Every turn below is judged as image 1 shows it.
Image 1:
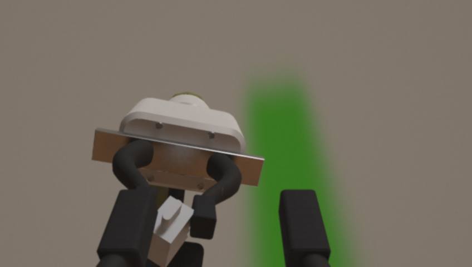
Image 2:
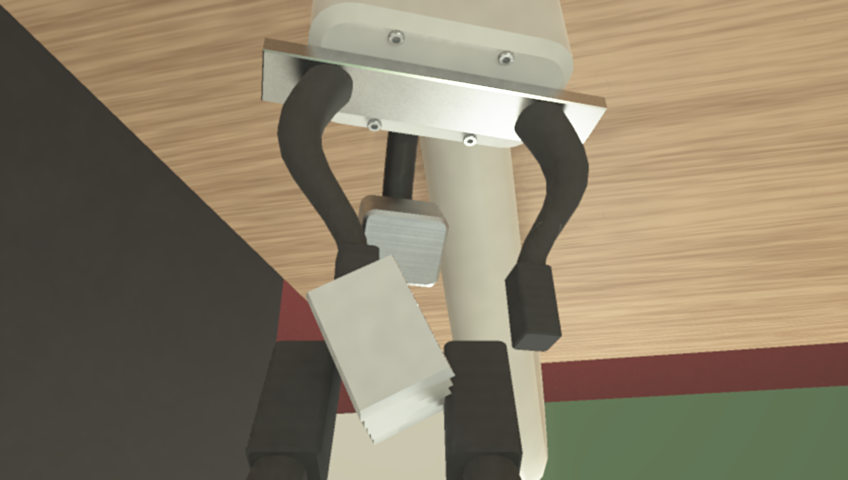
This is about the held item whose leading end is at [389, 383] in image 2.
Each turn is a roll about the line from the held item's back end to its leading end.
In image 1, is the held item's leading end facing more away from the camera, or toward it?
Toward
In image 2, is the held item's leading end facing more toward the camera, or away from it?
Away
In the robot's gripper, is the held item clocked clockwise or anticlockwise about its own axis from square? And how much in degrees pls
26° clockwise
